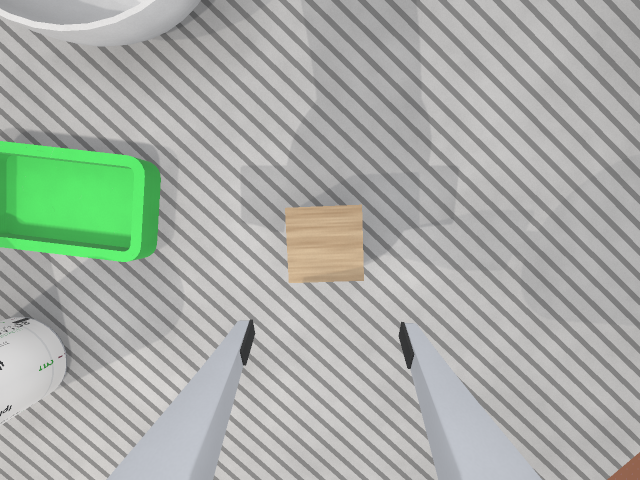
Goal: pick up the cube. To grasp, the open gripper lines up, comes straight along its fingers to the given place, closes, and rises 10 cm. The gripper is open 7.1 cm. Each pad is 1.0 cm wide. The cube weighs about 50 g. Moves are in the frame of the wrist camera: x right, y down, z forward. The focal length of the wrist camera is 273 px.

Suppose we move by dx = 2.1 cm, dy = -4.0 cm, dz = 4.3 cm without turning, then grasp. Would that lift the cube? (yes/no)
no
